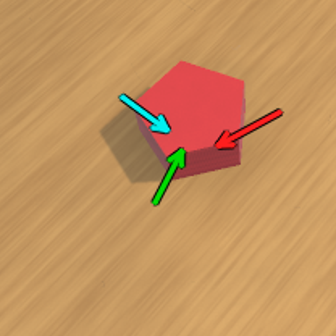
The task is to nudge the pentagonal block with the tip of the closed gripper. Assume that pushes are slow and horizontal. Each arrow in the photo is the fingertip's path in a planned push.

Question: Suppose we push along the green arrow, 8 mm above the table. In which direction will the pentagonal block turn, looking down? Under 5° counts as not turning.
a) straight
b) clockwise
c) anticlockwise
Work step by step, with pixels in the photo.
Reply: The push goes from [155, 202] to [181, 151].
In the photo, it goes mostly up.
The center of mass is at [194, 120]. Projected to the push's height, it's at [195, 125].
The push's line passes through the center of mass.
Pushing up, through the center of mass, slides it with almost no turn.
Answer: a
